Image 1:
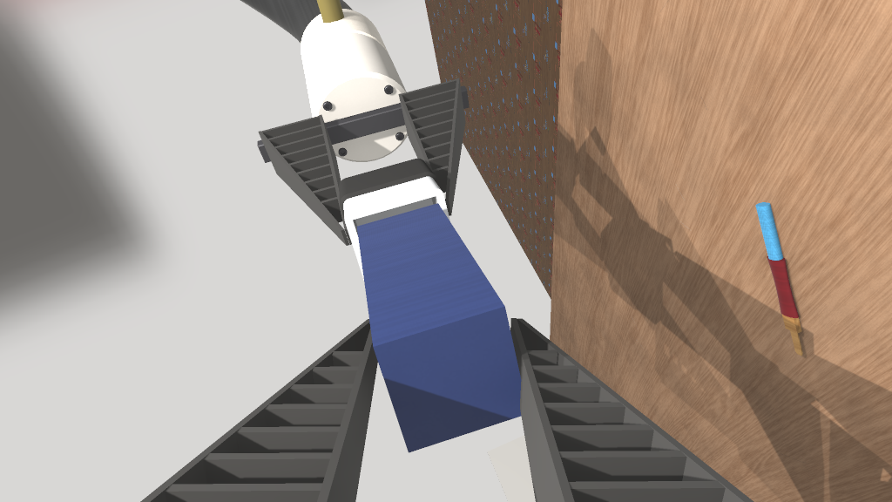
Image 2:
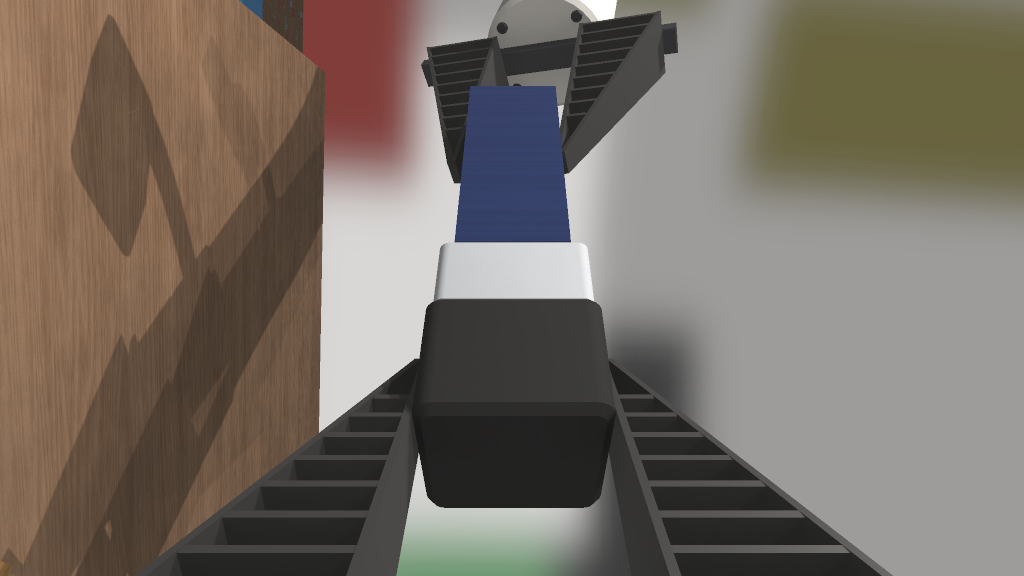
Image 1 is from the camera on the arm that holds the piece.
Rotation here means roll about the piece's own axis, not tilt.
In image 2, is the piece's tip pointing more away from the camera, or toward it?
Toward
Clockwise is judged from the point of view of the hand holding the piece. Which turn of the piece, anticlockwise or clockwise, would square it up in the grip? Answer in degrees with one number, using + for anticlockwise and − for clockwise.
-13.3
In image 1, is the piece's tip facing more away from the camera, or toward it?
Away
